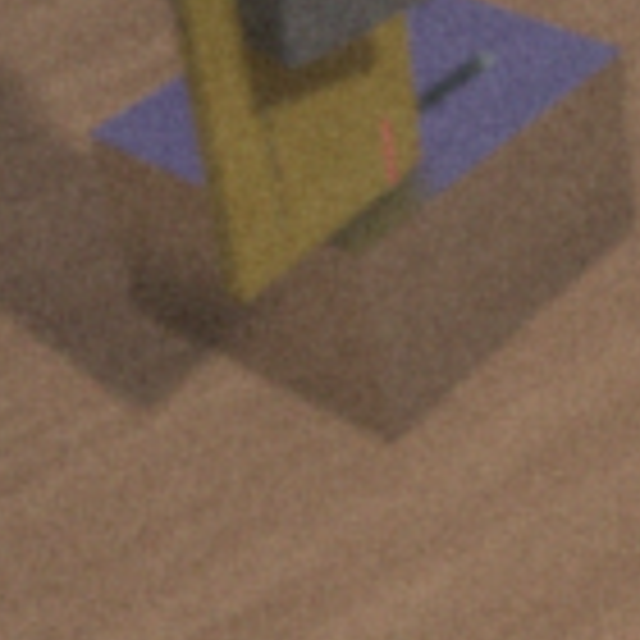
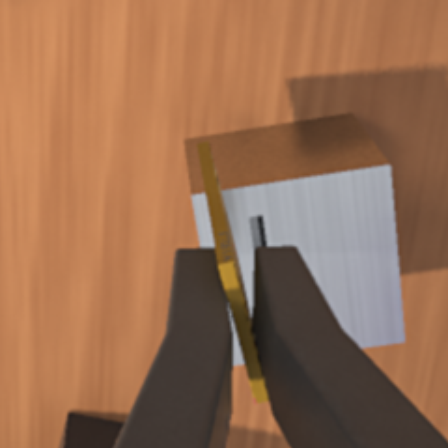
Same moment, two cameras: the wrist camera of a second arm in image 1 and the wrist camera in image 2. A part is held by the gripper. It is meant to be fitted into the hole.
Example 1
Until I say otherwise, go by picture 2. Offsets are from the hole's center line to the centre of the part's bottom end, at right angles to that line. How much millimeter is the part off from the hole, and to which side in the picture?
5 mm to the left
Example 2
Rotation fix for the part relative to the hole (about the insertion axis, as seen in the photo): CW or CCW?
CW
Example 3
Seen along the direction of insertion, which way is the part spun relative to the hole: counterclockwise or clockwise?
It's spun counterclockwise.
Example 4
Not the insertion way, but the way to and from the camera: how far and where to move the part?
18 mm farther from the camera
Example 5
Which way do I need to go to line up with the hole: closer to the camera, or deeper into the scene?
Deeper into the scene.
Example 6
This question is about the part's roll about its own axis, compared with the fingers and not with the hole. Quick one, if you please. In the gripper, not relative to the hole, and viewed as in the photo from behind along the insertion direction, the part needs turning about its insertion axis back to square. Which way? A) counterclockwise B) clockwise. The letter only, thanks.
B
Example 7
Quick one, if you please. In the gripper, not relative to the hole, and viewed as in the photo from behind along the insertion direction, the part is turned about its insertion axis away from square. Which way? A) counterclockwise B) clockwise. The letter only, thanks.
A
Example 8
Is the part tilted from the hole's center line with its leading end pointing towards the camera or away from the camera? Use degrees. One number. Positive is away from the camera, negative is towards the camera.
-2.2
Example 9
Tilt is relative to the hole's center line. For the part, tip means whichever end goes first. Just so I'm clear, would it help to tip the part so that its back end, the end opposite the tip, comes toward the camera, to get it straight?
Yes
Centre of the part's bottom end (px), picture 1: [329, 225]
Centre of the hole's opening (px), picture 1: [407, 114]
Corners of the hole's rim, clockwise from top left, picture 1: [307, 175], [480, 51], [499, 58], [328, 184]
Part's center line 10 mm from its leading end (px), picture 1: [314, 128]
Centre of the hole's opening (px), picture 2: [264, 273]
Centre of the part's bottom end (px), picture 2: [217, 199]
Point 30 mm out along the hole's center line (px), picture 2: [301, 408]
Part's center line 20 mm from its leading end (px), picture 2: [232, 275]
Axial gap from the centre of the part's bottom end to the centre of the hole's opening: 1 mm
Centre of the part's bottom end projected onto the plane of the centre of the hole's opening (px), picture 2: [217, 197]
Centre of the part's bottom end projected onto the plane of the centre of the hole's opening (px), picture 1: [330, 231]
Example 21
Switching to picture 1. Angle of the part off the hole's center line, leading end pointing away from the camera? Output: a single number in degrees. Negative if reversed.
-1.5
